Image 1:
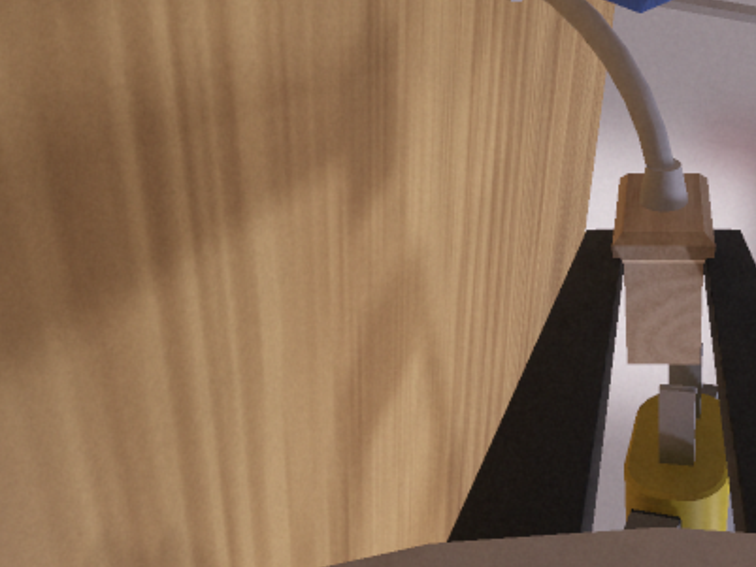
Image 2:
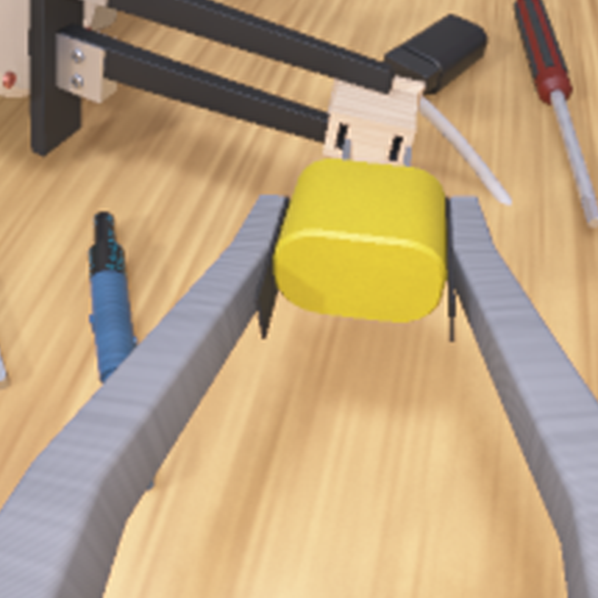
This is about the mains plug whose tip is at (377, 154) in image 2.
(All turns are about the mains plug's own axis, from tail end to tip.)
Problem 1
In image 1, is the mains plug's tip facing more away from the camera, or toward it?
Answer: toward
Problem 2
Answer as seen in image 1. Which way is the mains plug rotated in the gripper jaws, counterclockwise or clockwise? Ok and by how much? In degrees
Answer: 6° counterclockwise
